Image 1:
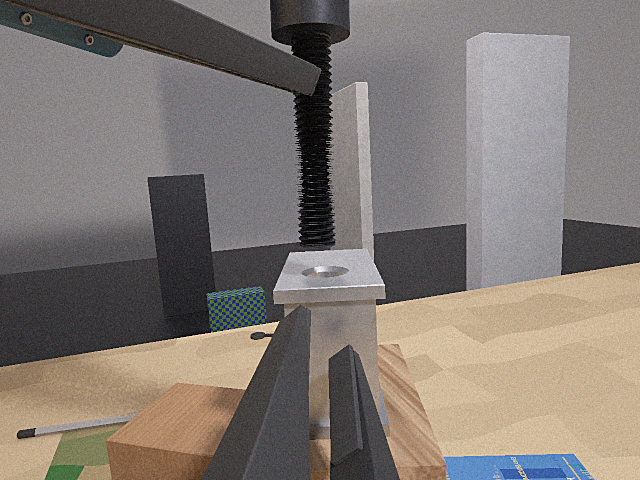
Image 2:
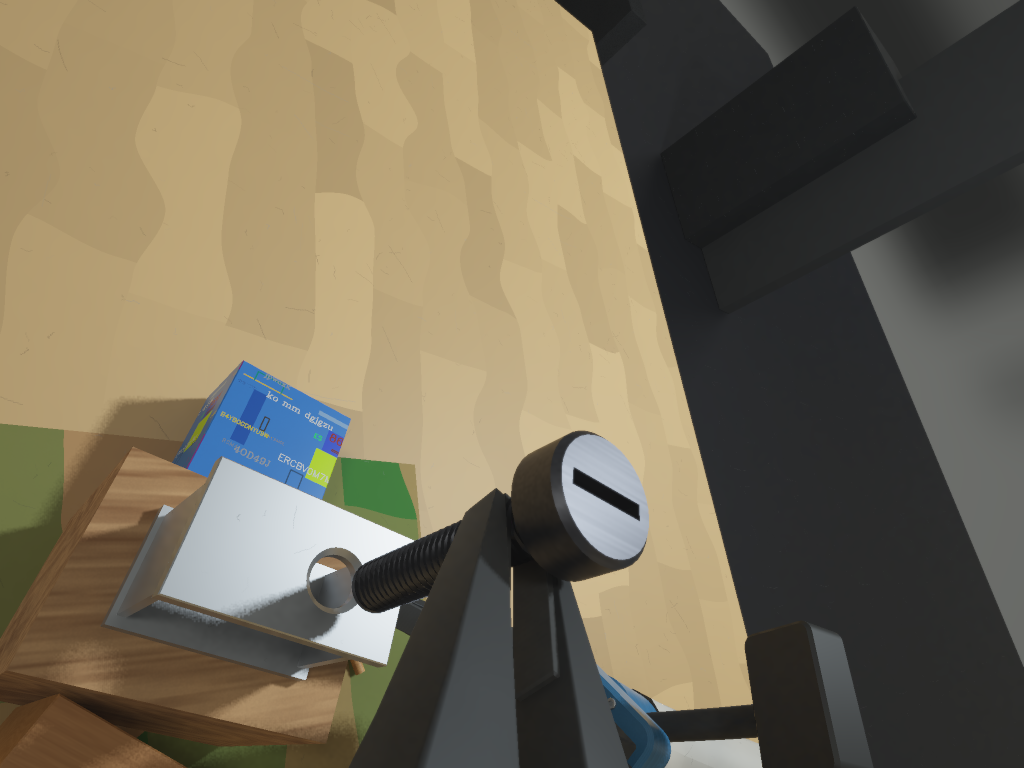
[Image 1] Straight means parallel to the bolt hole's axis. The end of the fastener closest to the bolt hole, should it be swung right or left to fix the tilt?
It should be swung right.
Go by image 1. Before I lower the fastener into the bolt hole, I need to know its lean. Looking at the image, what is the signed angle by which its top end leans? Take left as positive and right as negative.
-2°
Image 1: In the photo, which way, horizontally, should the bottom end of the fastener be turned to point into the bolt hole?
Right
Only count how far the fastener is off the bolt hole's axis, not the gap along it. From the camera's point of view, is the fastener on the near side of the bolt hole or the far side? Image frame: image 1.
The near side.
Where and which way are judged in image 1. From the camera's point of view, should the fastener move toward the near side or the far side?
Toward the far side.
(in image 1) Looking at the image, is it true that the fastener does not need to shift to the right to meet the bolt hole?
No
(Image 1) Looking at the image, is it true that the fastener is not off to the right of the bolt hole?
Yes
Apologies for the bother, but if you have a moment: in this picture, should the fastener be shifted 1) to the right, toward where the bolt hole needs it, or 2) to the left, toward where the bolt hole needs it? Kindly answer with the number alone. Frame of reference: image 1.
1
